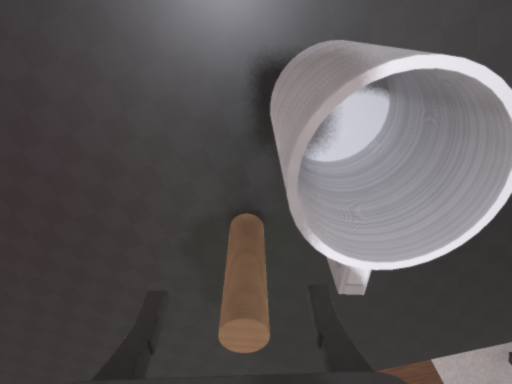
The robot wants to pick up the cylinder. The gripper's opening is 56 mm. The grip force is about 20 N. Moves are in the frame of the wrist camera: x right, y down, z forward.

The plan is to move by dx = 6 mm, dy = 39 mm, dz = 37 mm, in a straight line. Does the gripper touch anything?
No

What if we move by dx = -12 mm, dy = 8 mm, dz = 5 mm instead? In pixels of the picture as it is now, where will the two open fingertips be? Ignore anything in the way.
(143, 310) and (276, 305)

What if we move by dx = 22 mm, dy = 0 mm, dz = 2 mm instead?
(224, 294) and (360, 289)
